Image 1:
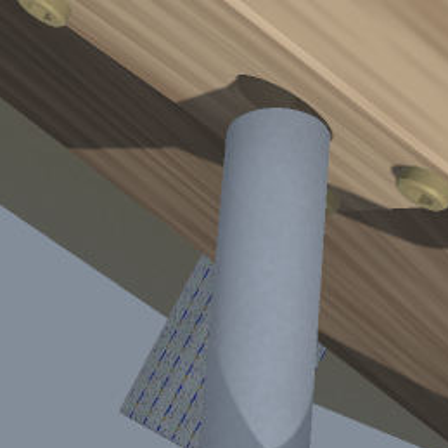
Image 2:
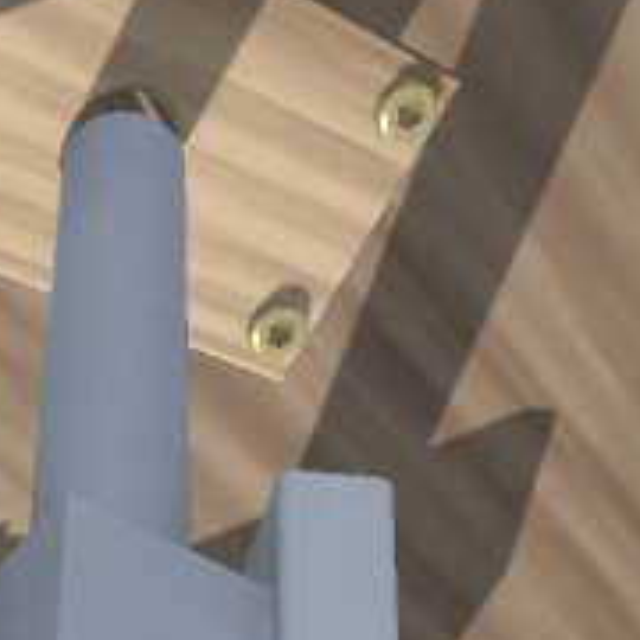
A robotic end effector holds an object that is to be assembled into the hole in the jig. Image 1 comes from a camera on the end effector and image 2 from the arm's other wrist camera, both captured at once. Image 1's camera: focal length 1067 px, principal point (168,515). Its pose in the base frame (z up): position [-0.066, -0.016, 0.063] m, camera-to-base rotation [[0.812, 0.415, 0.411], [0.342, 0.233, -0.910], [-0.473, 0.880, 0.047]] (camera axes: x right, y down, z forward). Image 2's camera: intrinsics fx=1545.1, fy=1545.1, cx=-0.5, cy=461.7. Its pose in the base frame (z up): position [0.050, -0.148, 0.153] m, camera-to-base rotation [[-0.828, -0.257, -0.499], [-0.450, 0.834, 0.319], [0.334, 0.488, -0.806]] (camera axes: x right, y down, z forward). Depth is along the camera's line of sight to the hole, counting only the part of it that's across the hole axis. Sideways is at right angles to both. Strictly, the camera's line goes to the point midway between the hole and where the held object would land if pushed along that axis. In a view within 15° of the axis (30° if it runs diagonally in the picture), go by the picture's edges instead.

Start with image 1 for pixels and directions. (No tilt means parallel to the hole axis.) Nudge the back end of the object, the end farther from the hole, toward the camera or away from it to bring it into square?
Away from it
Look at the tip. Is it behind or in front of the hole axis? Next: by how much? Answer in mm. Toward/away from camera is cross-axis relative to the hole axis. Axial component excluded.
In front, 0.2 mm
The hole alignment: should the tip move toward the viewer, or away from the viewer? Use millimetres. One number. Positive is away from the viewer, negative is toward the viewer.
0.2
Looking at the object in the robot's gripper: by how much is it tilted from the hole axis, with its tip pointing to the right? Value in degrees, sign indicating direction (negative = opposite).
-21
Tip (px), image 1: (278,138)
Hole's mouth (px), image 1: (279,110)
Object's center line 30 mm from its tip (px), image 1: (258,393)
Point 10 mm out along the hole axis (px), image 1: (236,190)
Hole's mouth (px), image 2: (124,154)
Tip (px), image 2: (123,165)
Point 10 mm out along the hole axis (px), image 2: (168,190)
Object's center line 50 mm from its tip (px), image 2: (108,557)
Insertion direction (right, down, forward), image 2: [-0.33, -0.49, 0.81]
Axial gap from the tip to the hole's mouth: 2.8 mm
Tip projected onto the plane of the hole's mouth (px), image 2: (111,156)
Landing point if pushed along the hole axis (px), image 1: (289,115)
